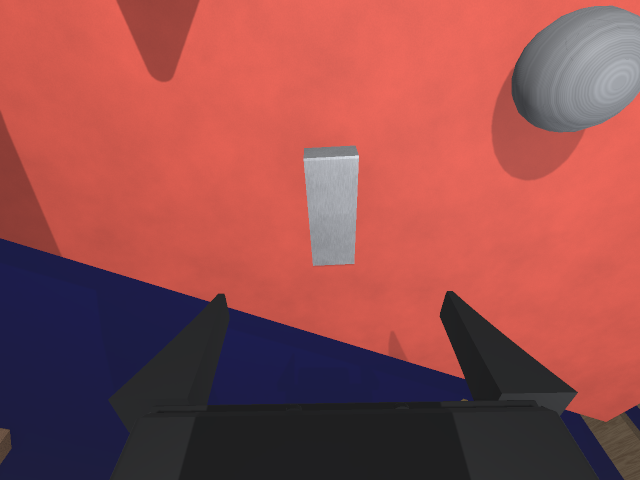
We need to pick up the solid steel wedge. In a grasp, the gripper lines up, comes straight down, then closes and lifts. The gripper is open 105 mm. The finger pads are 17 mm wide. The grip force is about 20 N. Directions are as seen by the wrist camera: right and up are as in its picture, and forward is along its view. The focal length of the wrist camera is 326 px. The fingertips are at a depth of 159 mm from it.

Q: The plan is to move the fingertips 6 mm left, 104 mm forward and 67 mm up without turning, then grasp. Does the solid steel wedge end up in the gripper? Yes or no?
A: Yes

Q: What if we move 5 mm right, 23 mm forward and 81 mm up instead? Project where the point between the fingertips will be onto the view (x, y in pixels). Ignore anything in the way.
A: (342, 151)

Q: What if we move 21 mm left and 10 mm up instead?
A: (292, 283)

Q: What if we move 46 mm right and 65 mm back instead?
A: (507, 349)

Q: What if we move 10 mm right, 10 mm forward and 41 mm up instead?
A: (353, 221)
